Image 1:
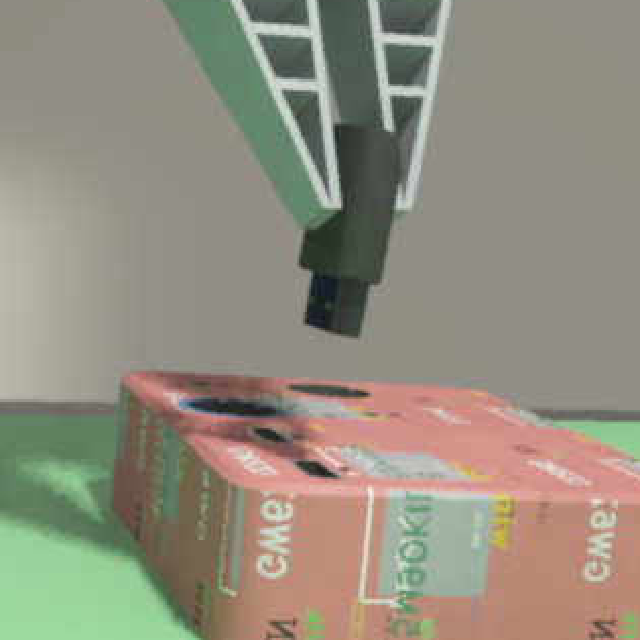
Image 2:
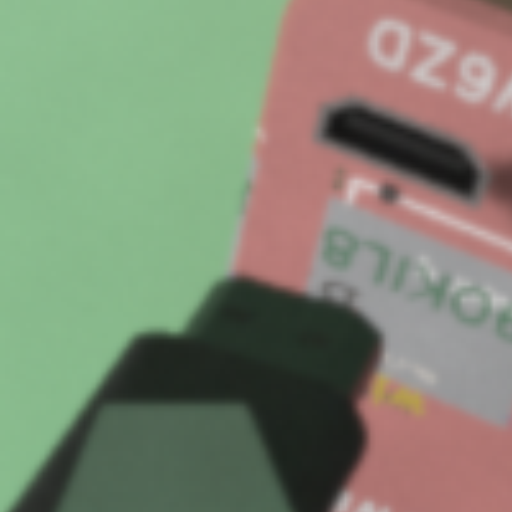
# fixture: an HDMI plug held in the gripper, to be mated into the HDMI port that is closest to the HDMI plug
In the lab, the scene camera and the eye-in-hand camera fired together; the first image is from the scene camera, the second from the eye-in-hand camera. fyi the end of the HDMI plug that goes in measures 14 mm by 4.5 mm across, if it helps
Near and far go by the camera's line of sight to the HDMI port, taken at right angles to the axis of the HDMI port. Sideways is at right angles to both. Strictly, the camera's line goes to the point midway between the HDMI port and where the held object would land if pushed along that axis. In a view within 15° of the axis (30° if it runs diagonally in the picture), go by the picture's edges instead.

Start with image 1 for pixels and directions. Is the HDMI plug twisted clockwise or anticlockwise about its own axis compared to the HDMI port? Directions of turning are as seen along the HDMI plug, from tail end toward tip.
anticlockwise

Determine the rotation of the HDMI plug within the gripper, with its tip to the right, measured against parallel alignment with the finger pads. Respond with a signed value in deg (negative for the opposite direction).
-9

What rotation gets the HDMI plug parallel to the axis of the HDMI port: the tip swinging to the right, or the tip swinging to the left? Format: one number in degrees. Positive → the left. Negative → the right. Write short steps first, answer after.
Tip at (327, 330)
30 mm back along its center line: (362, 149)
If it were straight, that would be at (345, 146)
The difference has a component of 16.7 px to the right
At about 6.17 px/mm, that's 16.7 / 6.17 = 2.7 mm
Its tail end leans asin(2.7 / 30) = 5° that way, so its tip points to the left
Final answer: -5

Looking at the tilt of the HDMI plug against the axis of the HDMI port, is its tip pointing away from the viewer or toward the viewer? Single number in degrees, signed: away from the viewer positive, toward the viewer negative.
-1

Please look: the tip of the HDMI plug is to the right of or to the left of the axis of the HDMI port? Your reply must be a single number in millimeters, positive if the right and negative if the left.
-0.1
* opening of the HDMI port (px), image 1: (314, 469)
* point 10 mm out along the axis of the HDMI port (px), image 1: (320, 409)
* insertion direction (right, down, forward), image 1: [-0.10, 0.99, 0.13]
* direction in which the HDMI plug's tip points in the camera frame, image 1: [-0.19, 0.98, 0.10]
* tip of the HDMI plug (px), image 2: (299, 309)
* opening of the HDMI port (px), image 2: (402, 146)
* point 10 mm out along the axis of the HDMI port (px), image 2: (361, 212)
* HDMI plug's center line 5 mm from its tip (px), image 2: (271, 354)
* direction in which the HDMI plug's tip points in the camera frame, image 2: [0.46, -0.58, 0.67]
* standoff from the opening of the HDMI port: 23.2 mm
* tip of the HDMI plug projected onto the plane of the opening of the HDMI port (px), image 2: (403, 146)
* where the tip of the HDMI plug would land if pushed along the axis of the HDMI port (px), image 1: (314, 469)

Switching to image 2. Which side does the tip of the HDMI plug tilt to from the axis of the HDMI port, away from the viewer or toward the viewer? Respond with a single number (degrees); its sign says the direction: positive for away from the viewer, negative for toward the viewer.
-5

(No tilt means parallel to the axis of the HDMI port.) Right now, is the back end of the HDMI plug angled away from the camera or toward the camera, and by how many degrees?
Away from the camera, 5 degrees
